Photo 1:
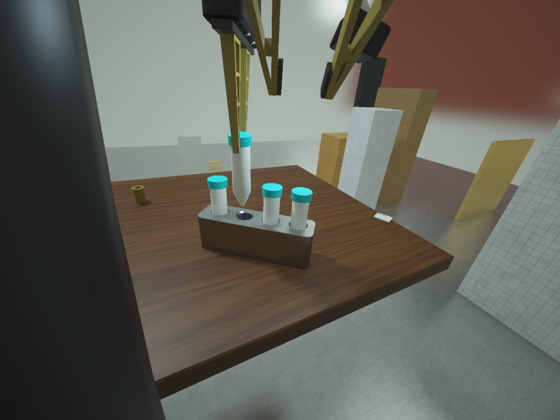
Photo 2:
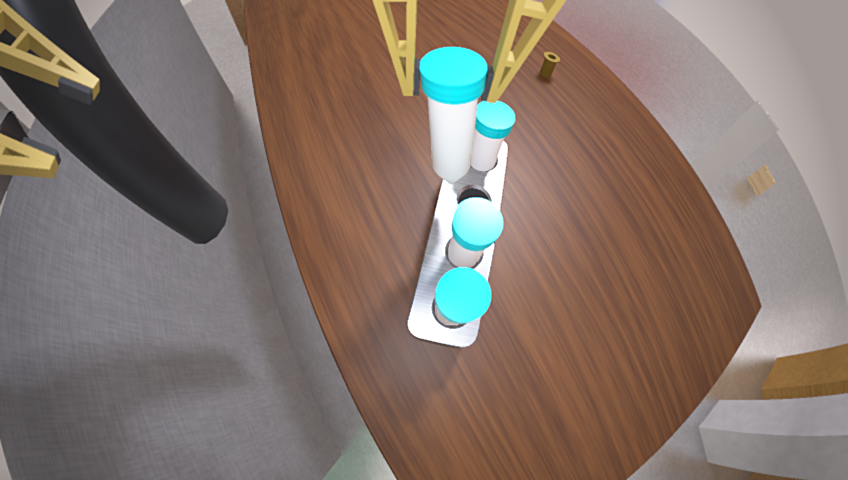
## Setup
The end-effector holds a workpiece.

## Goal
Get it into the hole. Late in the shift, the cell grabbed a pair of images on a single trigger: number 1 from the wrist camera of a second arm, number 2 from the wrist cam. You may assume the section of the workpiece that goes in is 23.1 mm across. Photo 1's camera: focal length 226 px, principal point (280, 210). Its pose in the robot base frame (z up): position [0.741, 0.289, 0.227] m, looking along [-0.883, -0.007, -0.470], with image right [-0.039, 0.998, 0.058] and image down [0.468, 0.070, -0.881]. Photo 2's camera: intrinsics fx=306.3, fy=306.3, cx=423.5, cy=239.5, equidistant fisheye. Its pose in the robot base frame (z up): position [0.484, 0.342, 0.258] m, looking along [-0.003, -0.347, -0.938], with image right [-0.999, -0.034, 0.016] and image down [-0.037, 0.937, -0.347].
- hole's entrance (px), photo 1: (244, 215)
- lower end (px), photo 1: (242, 205)
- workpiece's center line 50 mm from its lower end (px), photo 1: (241, 170)
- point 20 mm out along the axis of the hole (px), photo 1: (244, 203)
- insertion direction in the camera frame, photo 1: [-0.06, 0.88, 0.47]
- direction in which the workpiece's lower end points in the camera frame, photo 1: [-0.06, 0.84, 0.53]
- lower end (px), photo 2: (450, 180)
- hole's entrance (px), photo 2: (474, 200)
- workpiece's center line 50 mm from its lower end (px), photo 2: (452, 131)
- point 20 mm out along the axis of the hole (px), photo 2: (479, 187)
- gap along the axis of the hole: 27.8 mm
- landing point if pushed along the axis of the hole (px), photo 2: (447, 200)
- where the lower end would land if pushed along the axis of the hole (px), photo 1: (242, 222)
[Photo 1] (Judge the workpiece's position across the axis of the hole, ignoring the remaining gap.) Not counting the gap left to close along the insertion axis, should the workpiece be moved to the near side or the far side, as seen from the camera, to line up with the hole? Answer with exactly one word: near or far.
far
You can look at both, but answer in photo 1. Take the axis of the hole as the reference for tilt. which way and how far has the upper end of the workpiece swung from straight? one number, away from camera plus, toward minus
-4.2°
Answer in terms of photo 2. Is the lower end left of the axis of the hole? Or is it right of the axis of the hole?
left
